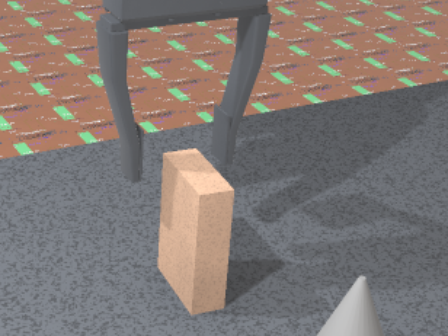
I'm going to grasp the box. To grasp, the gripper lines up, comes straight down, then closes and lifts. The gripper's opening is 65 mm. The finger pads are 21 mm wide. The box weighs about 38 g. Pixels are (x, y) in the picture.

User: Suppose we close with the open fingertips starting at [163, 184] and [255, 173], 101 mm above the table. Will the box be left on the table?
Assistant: Yes
